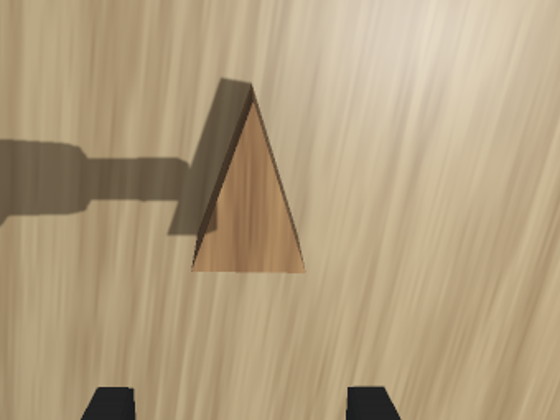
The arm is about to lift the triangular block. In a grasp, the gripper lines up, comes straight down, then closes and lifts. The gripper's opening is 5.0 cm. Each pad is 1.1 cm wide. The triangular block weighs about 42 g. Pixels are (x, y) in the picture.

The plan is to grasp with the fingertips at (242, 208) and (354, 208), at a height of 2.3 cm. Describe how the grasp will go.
A finger hits the triangular block on the way in.
